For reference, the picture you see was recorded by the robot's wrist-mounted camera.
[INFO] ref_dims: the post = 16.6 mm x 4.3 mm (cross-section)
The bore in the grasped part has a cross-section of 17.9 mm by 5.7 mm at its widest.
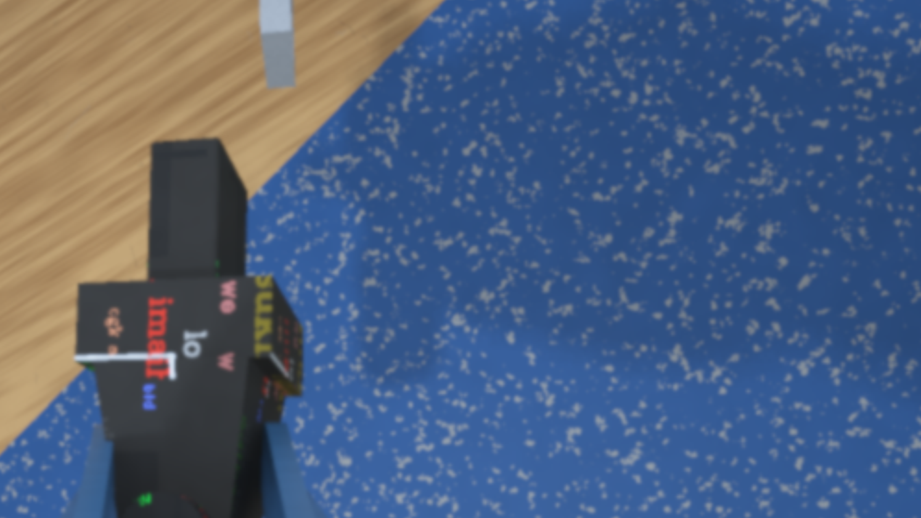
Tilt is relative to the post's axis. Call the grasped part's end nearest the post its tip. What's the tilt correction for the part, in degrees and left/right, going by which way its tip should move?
2° left
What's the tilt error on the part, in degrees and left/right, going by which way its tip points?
2° right
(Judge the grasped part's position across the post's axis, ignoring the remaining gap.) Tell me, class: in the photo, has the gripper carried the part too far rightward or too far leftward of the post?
It has carried it too far leftward.
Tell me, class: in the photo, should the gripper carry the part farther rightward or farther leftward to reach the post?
It should carry it farther rightward.
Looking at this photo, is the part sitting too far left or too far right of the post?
It's sitting too far left.
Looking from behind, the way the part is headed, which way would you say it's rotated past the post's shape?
Counterclockwise.
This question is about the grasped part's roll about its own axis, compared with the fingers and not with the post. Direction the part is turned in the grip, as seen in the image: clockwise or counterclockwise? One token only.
counterclockwise
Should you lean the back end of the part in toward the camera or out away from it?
toward
